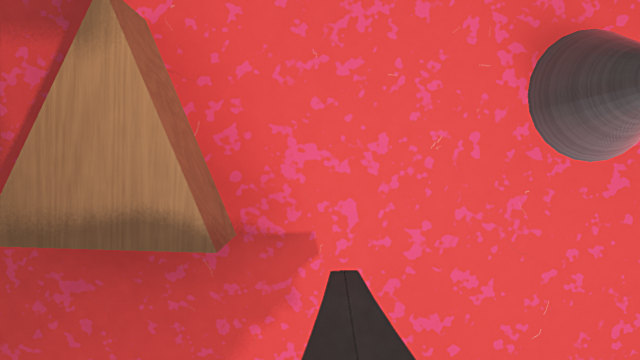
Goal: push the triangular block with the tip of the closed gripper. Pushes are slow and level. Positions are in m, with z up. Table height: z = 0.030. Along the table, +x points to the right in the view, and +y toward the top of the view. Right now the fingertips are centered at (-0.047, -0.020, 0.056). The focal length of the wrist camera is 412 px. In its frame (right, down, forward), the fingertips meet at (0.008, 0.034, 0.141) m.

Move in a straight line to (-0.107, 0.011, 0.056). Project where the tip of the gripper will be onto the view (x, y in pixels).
(165, 187)

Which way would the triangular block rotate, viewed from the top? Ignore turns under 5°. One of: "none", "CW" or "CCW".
CW

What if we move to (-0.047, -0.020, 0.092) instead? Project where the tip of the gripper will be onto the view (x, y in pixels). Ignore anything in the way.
(355, 318)

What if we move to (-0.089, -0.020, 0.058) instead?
(217, 281)
